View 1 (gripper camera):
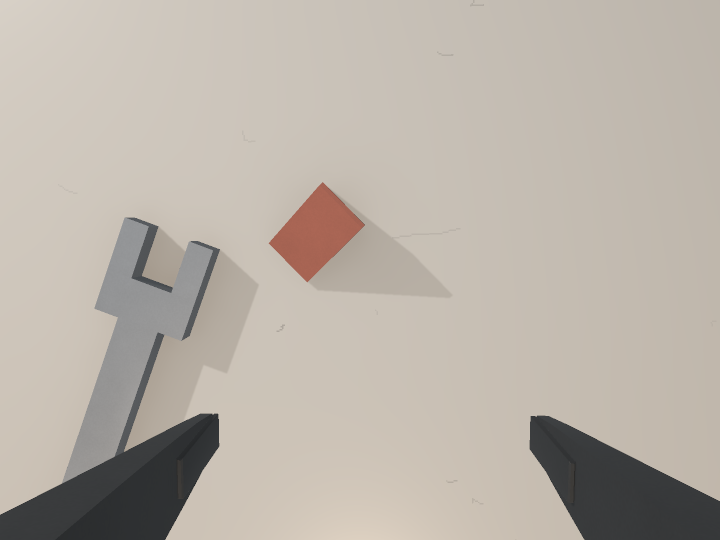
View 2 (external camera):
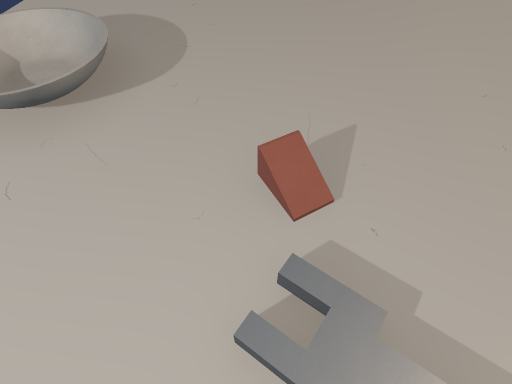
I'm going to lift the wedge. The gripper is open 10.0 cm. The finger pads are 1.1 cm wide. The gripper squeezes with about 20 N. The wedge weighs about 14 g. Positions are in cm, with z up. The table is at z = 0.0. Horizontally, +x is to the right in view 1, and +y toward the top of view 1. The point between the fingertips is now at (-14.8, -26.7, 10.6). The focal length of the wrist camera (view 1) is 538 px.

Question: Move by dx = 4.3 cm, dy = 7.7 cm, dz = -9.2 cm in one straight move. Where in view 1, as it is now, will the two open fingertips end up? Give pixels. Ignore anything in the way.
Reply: (357, 202) and (566, 202)

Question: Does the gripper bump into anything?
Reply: Yes.

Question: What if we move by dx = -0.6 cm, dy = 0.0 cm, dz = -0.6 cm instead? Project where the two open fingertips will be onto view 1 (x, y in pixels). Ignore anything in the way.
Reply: (207, 422) and (506, 425)

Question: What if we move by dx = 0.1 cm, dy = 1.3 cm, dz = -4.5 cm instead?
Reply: (251, 357) and (498, 359)
